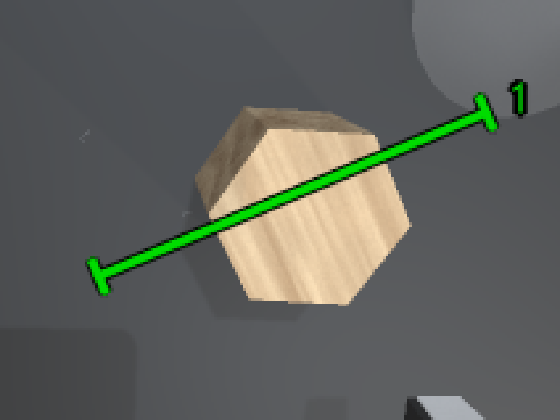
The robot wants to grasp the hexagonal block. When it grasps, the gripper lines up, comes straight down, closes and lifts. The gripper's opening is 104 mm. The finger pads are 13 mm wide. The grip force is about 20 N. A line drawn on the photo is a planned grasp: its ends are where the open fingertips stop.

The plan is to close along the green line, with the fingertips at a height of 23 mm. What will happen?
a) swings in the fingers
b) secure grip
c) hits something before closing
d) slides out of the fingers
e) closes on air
b
